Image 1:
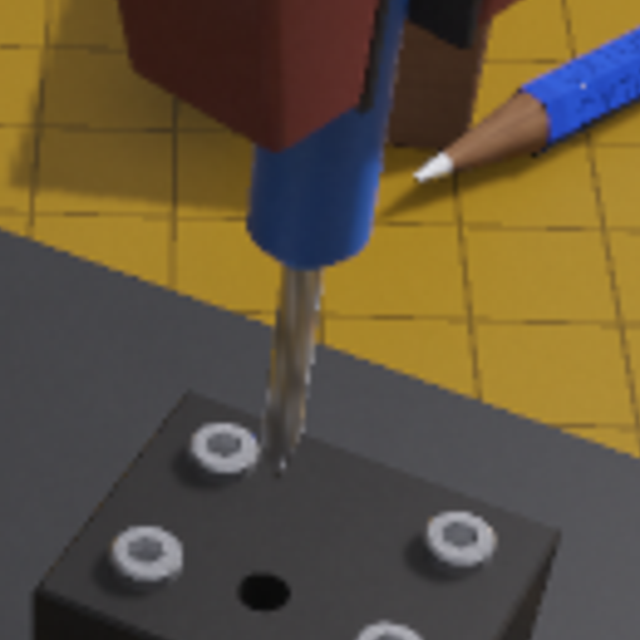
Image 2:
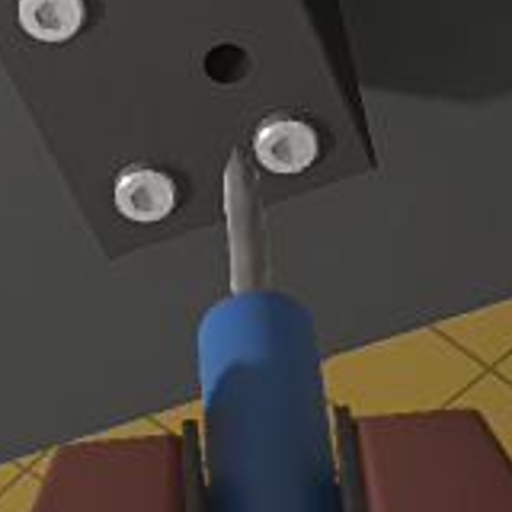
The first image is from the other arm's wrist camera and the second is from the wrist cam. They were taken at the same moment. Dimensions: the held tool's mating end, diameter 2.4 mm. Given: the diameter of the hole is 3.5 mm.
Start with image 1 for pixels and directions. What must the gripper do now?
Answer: It's lined up and straight, so slide it straight in.
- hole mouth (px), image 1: (263, 592)
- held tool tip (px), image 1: (276, 478)
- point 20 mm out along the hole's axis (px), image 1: (294, 355)
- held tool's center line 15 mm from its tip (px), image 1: (301, 281)
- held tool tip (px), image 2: (238, 146)
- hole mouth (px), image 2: (226, 63)
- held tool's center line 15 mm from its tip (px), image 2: (253, 293)
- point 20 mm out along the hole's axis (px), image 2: (243, 235)
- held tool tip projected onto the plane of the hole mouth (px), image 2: (229, 63)
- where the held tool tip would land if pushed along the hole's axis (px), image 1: (261, 593)
